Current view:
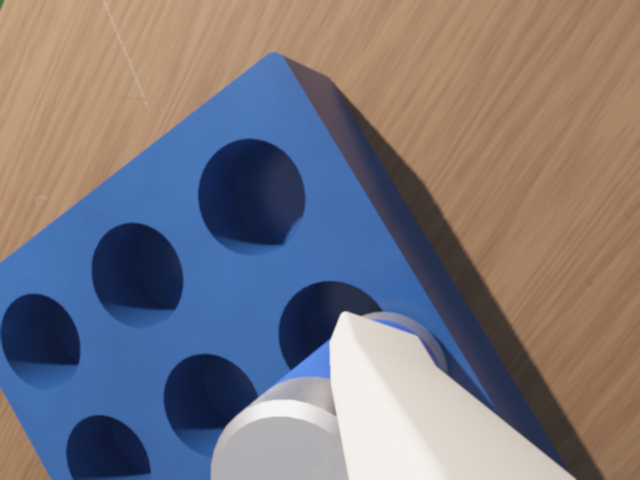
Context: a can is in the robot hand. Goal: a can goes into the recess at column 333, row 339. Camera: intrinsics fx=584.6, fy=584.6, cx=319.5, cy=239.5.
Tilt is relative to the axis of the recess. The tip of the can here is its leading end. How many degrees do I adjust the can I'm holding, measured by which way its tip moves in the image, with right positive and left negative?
-2.0°
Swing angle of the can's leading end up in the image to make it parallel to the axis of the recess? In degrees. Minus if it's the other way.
0.9
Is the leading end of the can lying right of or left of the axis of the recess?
right
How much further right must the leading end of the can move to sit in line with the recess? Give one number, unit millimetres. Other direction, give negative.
-17.0
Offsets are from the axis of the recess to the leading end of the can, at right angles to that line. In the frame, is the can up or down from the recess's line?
It's down from the line in the frame.
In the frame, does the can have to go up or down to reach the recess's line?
It has to go up in the frame.
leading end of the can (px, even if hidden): [389, 368]
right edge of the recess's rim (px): [392, 345]
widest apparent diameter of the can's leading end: 107 px
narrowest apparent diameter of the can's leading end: 96 px
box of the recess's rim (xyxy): [278, 281, 392, 396]
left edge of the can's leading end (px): [339, 362]
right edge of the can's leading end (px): [441, 374]
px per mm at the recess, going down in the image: 3.2
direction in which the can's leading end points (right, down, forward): [0.34, -0.11, 0.93]
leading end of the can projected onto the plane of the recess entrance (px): [389, 367]
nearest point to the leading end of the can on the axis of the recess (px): [332, 340]
